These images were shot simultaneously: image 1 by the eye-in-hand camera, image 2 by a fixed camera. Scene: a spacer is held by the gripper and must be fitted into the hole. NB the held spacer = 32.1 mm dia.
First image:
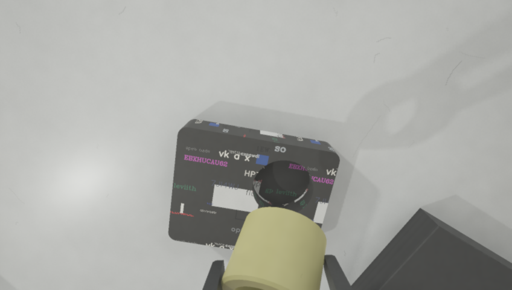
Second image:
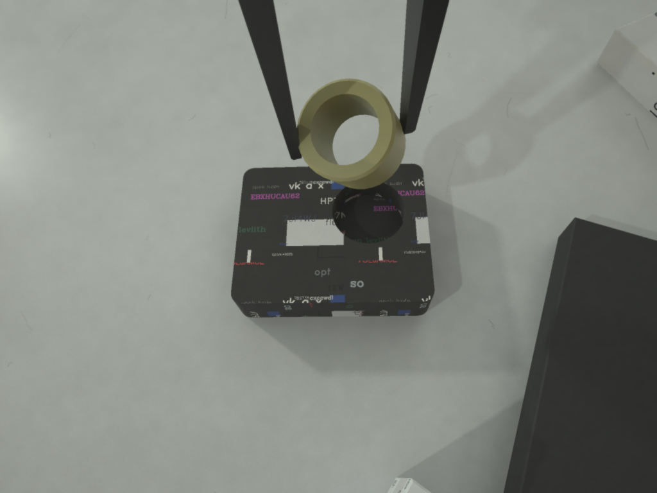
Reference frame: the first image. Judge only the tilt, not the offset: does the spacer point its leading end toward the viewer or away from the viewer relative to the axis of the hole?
toward
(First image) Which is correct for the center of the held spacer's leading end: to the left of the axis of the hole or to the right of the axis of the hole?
left
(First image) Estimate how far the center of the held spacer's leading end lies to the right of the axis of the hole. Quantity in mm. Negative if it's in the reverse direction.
-2
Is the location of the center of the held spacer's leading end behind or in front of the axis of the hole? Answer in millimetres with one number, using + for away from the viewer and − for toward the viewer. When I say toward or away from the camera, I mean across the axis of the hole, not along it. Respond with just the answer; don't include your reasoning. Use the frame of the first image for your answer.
-3
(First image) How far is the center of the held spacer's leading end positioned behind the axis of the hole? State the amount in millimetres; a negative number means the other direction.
-3
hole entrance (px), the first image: (282, 188)
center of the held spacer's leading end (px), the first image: (284, 233)
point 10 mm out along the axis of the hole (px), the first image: (284, 197)
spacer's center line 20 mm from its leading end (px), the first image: (270, 284)
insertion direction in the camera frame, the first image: [0.01, -0.30, 0.95]
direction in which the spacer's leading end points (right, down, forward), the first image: [0.30, -0.64, 0.70]
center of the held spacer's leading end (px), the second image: (361, 145)
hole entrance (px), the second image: (368, 210)
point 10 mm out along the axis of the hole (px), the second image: (368, 198)
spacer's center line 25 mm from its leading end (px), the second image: (345, 130)
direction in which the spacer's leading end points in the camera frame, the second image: [0.27, -0.02, 0.96]
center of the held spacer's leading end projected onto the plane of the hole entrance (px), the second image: (361, 206)
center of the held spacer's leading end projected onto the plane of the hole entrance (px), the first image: (277, 184)
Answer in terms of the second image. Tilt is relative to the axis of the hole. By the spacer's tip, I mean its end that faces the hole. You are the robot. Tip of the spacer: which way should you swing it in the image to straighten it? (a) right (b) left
b
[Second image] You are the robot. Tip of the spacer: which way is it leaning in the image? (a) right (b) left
a
